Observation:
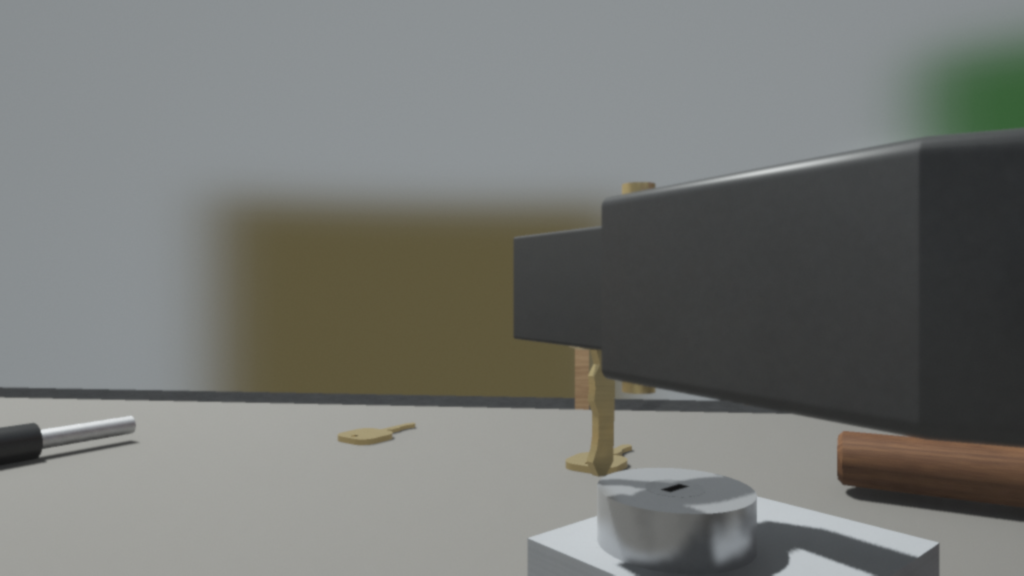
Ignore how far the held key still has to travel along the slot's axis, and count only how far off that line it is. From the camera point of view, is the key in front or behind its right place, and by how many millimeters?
Behind, 2.2 mm

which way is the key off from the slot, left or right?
left

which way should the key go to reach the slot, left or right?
right

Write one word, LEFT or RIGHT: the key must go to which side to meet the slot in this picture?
RIGHT

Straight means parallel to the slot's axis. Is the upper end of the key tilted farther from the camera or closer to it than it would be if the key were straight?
farther

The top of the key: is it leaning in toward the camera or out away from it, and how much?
Out away from the camera, 7 degrees

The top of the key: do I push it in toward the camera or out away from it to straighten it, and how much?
In toward the camera, 7 degrees
